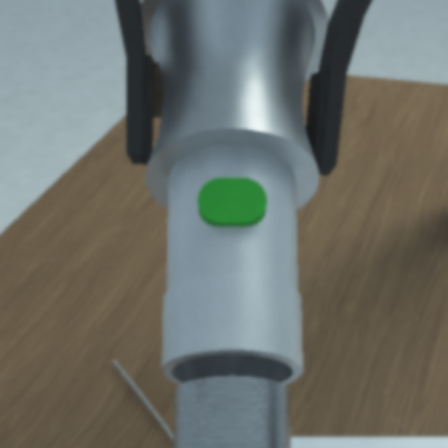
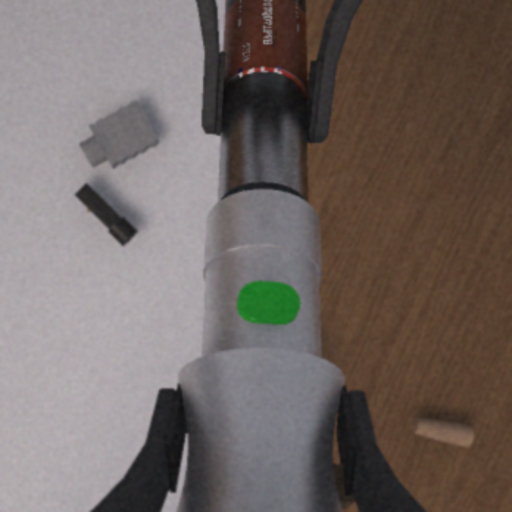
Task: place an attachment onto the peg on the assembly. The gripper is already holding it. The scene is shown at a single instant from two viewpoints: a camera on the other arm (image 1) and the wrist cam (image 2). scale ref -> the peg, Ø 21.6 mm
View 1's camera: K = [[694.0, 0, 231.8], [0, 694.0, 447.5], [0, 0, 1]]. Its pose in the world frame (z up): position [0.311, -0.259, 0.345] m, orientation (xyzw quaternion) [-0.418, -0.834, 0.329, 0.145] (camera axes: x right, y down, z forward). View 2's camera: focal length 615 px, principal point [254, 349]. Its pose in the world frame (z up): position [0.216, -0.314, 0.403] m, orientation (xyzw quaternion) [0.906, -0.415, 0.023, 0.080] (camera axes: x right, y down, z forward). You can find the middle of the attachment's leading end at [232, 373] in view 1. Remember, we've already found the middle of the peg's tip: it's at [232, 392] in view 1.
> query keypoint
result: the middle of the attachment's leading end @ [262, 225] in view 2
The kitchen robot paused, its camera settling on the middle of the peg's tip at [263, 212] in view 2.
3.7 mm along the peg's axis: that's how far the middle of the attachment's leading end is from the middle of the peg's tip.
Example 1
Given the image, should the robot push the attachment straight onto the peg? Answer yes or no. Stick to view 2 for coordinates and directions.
Yes. It's lined up and straight, so slide it straight on.
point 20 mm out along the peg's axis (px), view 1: [232, 291]
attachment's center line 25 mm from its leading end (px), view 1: [232, 249]
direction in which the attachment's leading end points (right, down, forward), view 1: [0.00, 0.98, -0.19]
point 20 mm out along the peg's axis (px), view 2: [262, 286]
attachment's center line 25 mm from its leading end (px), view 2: [261, 321]
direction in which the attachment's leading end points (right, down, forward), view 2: [0.02, -0.91, 0.42]
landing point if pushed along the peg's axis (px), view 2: [263, 212]
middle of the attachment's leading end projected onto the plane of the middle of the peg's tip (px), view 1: [232, 392]
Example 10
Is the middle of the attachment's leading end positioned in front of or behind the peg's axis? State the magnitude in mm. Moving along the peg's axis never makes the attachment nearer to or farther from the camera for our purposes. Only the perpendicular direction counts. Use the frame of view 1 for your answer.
0.0 mm
